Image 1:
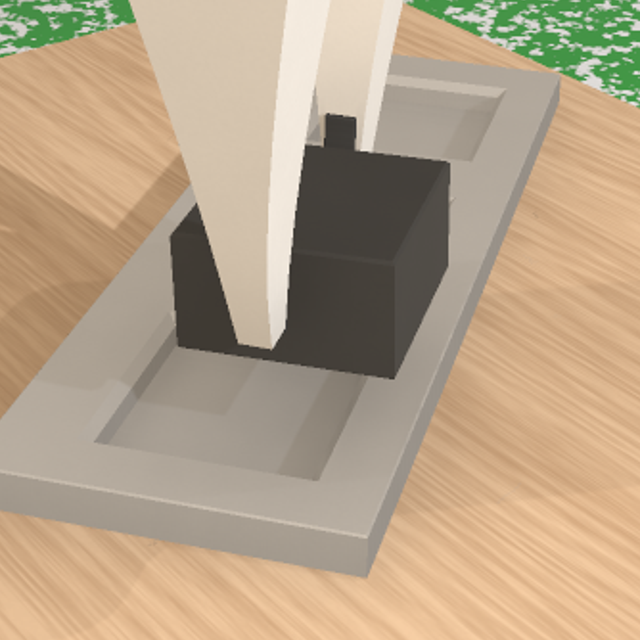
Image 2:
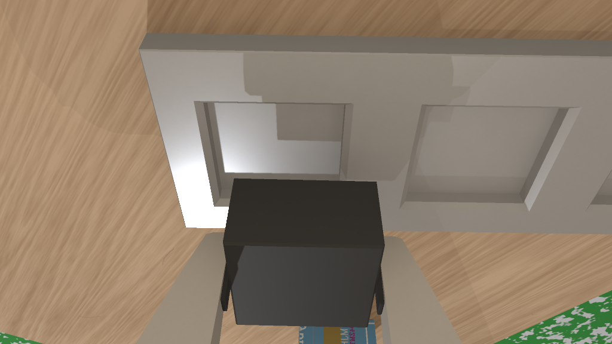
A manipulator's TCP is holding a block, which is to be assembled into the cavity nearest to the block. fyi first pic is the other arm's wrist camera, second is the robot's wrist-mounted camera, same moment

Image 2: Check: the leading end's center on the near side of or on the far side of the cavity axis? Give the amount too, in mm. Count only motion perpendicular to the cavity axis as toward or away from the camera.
Far side, 12.4 mm
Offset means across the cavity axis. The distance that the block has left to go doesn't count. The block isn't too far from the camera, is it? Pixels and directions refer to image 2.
Yes, it is.
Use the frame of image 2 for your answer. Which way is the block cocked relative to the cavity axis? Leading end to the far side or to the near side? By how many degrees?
Far side, 1.0°
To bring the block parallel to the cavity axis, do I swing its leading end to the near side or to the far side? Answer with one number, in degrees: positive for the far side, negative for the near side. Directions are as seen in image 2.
-1.0
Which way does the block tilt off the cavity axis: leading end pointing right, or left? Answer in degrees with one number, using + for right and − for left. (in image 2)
0.0
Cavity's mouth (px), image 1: [237, 389]
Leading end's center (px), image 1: [318, 307]
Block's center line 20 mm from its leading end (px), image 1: [316, 210]
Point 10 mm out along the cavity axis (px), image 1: [236, 343]
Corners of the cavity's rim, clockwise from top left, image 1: [175, 317], [371, 347], [310, 472], [91, 434]
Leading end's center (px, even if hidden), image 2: [304, 224]
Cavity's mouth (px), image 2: [276, 160]
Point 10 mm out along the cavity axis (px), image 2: [274, 183]
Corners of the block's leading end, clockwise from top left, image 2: [236, 178], [374, 181], [360, 263], [245, 260]
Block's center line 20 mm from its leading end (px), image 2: [303, 280]
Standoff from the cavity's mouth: 14.5 mm
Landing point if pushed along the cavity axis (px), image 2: [305, 189]
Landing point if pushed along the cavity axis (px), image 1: [318, 373]
